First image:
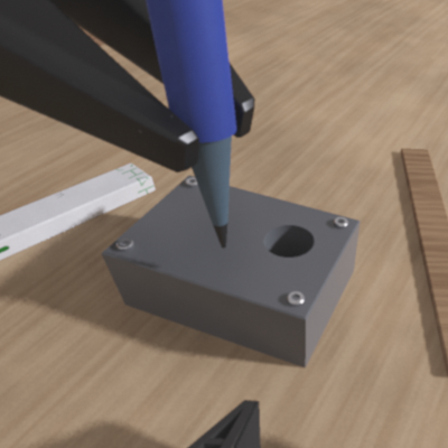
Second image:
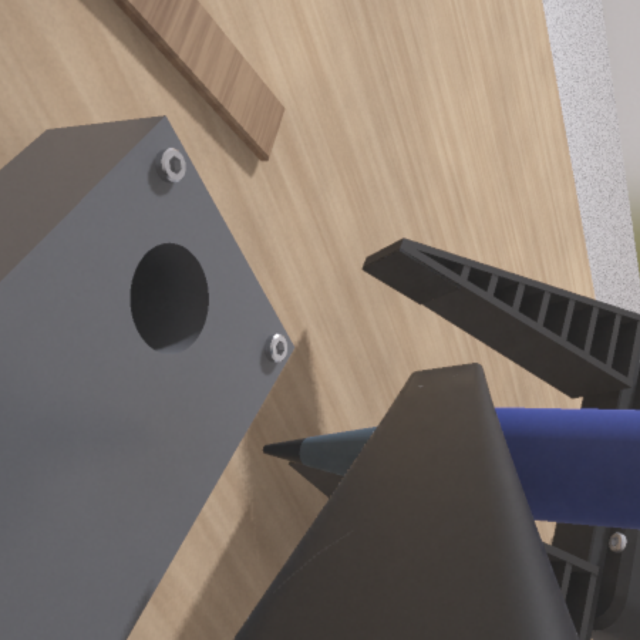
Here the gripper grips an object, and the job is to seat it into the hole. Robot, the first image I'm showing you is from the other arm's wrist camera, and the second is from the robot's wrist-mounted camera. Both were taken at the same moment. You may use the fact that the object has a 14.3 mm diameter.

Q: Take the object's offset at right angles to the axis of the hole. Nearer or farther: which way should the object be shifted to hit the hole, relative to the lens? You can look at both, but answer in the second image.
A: Nearer
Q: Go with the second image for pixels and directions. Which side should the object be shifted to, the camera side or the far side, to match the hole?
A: The camera side, 10.2 mm.
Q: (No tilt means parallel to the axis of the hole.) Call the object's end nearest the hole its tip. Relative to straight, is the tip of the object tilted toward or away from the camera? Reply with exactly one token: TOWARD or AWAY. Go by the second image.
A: AWAY
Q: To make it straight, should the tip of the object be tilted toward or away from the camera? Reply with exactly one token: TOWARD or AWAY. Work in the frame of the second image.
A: TOWARD
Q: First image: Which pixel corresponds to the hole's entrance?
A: [289, 240]
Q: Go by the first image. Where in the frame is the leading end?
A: [223, 246]
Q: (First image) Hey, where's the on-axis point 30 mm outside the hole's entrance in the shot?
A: [286, 158]
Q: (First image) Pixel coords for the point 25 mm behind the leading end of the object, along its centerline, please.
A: [210, 163]
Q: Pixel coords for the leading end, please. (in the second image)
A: [265, 449]
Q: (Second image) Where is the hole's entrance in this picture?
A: [171, 298]
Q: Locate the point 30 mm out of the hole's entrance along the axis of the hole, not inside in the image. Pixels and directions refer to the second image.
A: [343, 297]
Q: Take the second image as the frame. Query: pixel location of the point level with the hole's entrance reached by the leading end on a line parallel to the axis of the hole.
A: [206, 444]
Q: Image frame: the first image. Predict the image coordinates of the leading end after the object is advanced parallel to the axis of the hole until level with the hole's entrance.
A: [228, 275]
